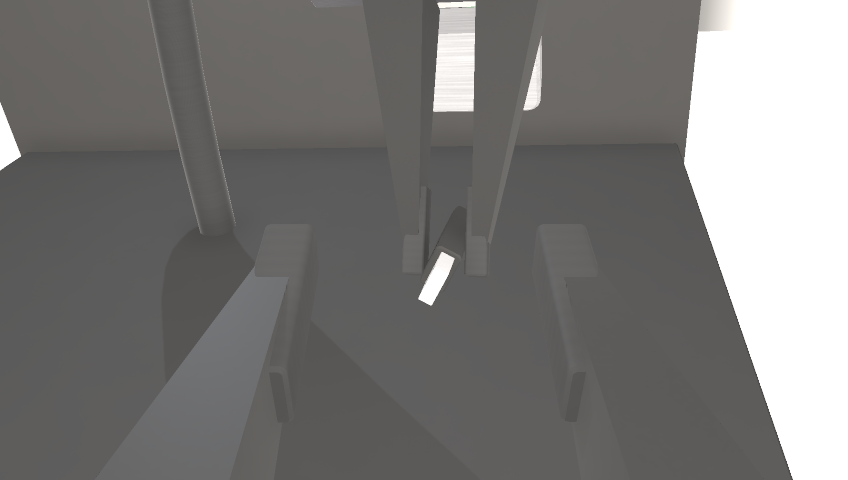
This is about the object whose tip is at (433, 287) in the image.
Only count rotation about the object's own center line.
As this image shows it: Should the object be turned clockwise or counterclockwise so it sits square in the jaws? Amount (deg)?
counterclockwise, 28.2 degrees

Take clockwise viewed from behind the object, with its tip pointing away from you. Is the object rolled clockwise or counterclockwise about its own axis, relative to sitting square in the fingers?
counterclockwise

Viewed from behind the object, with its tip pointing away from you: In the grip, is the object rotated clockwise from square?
no
